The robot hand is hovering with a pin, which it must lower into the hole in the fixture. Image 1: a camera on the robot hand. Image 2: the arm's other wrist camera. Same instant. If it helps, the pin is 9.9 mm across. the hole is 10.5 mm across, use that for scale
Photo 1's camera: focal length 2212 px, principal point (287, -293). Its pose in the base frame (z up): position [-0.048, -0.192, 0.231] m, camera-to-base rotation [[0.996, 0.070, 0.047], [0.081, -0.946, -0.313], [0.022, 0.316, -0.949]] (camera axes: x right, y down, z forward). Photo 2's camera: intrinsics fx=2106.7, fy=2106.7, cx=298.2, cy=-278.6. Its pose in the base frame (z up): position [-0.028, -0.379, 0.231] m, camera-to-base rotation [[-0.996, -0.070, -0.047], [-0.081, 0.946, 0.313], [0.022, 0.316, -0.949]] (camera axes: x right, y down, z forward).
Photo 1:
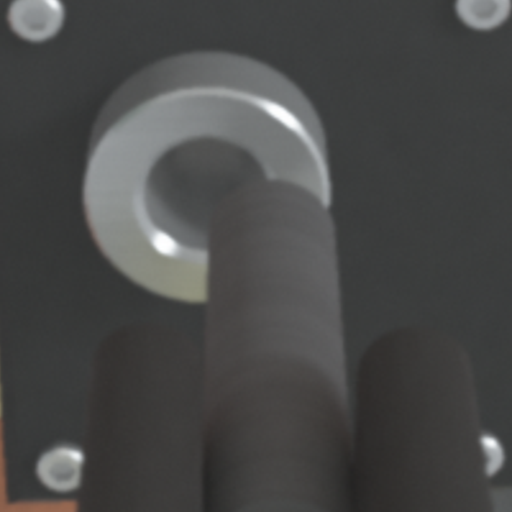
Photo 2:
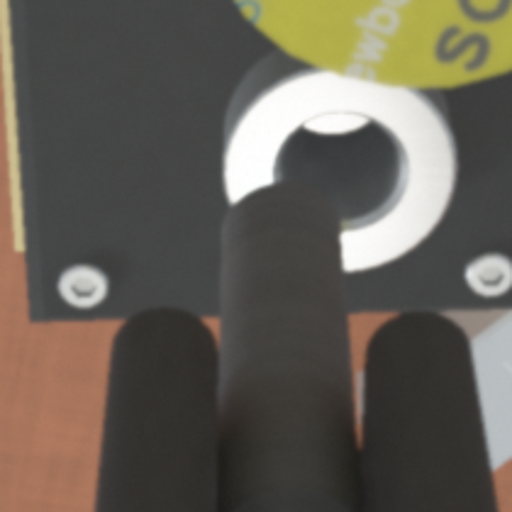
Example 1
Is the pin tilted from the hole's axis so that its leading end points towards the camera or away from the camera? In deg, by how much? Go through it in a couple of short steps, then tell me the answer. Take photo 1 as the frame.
If it were straight, the pin would be seen about 32° from end-on
It's seen about 32° from end-on
Its back end leans 32 - 32 = 0°
Answer: 0°
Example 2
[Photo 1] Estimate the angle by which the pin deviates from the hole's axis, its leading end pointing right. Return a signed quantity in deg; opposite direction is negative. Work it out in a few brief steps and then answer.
Leading end at (270, 227)
30 mm back along its center line: (277, 472)
If it were straight, that would be at (277, 472)
The difference has a component of 0.0 px right
At about 15.19 px/mm, that's 0.0 / 15.19 = 0.0 mm
Its back end leans asin(0.0 / 30) = 0° that way
Answer: 0
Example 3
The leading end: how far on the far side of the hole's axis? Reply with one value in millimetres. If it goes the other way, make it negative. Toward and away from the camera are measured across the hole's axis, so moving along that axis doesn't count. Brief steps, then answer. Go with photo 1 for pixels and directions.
Photo 1: leading end at (270, 227), hole at (206, 199)
Photo 2: leading end at (281, 226), hole at (340, 172)
Let g be the gap along the axis, d the offset away from photo 1's camera, and s the offset to the right in photo 1
s ≈ 5.1 mm
In photo 1 it looks 2.0 mm out along the axis: 0.51 g + 0.86 d - 0.02 s = 2.0
In photo 2 it looks 3.9 mm out along the axis: 0.51 g - 0.86 d - 0.07 s = 3.9
Solving: g = 6.2 mm, d = -1.3 mm
Answer: -1.3
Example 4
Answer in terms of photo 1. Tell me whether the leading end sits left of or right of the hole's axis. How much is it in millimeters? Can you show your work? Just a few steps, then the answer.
Leading end at (270, 227), hole at (206, 199)
Gap along the axis ≈ 6.3 mm
Pushed straight in, it lands at (269, 185)
Its miss has a component of 62.7 px right
Scale that way ≈ 12.28 px/mm
Offset = 62.7 / 12.28 = 5.1 mm
Answer: 5.1 mm right
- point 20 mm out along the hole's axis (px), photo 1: (203, 344)
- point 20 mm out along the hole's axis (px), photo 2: (351, 308)
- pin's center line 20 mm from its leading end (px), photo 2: (285, 373)
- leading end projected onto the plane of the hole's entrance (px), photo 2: (280, 186)
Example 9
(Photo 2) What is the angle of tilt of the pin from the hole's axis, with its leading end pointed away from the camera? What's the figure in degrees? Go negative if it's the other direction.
0
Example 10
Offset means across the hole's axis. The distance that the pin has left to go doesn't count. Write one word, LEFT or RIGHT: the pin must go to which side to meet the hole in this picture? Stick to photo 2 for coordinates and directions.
RIGHT
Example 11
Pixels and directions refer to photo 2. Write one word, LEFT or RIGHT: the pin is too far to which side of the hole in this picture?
LEFT
